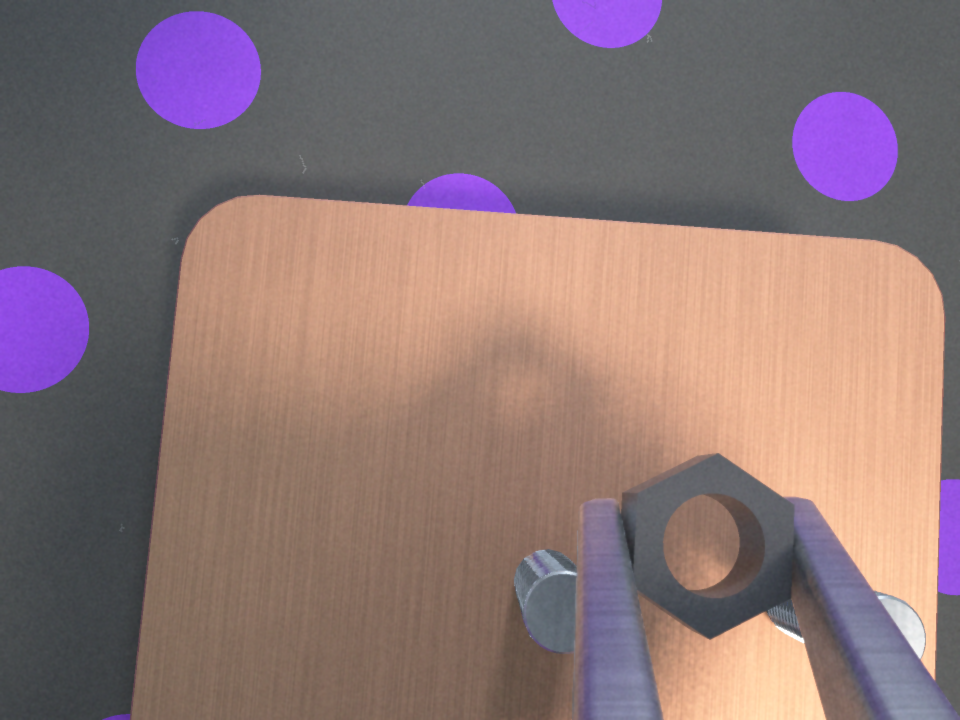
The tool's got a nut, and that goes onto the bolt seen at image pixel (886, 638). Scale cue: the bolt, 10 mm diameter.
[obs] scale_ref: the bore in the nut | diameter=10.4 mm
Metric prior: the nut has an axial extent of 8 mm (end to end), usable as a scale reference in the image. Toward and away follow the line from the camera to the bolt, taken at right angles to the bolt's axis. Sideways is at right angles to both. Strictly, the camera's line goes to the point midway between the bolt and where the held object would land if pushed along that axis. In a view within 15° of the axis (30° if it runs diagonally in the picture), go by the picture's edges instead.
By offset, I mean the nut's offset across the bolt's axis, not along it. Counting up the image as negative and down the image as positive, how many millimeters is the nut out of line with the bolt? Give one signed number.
-2.5 mm
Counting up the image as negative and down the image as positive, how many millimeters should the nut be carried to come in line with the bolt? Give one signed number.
+2.5 mm
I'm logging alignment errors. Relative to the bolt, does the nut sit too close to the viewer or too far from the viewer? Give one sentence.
It sits too close to the viewer.
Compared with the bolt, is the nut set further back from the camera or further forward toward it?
Further forward
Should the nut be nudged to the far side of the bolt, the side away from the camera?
Yes
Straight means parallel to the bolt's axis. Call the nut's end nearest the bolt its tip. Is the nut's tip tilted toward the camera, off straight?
Yes.
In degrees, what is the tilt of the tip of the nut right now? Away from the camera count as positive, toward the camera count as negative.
-2.7°
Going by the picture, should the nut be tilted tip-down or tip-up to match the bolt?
tip-up
